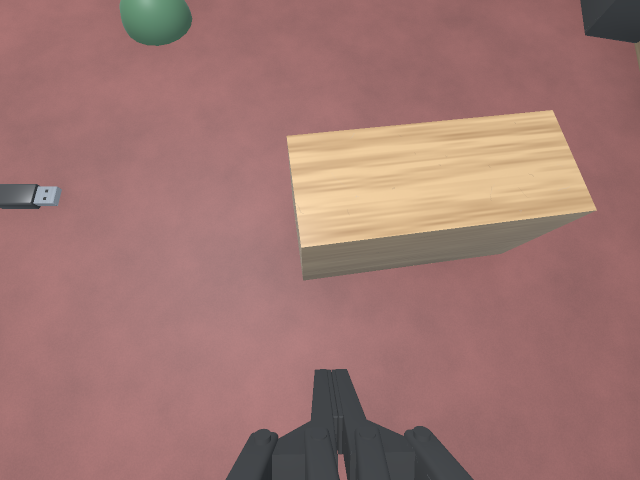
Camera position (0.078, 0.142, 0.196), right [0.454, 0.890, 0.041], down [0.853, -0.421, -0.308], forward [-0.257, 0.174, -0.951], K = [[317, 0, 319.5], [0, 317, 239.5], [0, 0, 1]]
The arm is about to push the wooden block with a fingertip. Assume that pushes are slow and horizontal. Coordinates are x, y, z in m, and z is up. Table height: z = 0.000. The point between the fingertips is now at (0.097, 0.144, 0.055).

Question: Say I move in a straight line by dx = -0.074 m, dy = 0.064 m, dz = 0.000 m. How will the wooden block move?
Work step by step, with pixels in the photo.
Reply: The push goes from (330, 384) to (375, 177).
In the photo, it goes mostly up.
The center of mass is at (413, 205). Projected to the push's height, it's at (425, 189).
The push's line passes left of the center of mass.
Pushing up, left of the center of mass, turns it clockwise.
Answer: It slides, and turns clockwise by about 30° (seen from above).
